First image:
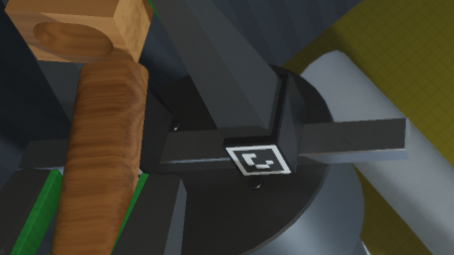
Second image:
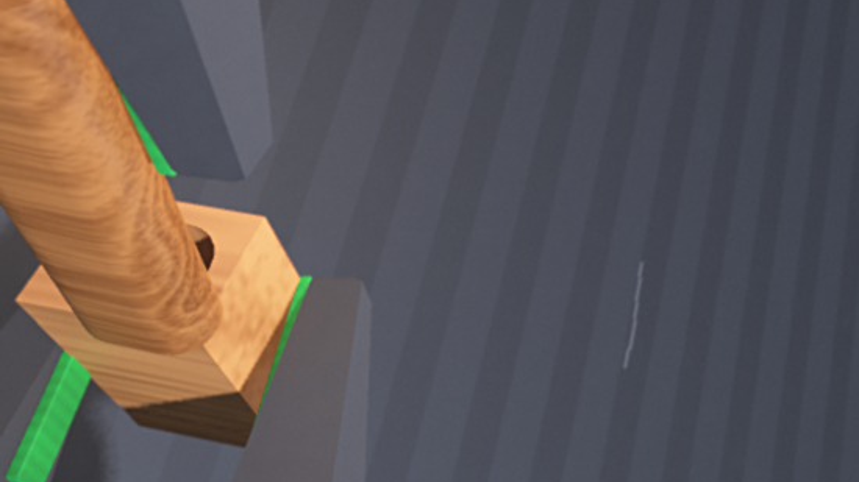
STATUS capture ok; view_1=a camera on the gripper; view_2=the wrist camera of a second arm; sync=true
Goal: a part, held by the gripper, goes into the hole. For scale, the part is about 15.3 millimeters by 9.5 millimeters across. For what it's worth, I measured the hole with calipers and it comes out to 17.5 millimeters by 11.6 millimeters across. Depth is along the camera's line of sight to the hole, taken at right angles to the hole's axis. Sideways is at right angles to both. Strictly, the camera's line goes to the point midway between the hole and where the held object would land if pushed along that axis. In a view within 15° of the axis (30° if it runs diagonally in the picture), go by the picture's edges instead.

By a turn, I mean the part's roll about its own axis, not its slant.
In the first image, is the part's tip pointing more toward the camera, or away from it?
away

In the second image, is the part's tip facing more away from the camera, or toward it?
away
